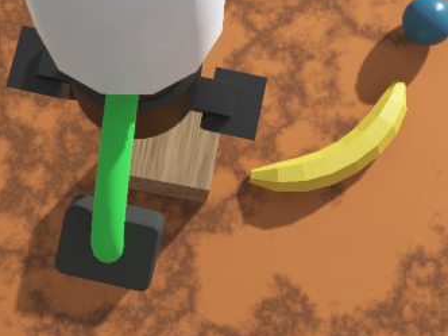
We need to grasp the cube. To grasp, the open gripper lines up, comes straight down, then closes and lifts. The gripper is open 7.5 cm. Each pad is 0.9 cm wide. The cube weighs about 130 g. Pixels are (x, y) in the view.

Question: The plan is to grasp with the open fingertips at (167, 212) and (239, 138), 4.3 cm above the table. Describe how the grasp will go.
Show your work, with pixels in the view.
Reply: Way in: clear.
The fingers overlap it by 1.7 cm from their tips.
They meet a corner or a slope.
That's too steep for friction to hold.
Answer: It slips out as the fingers close.
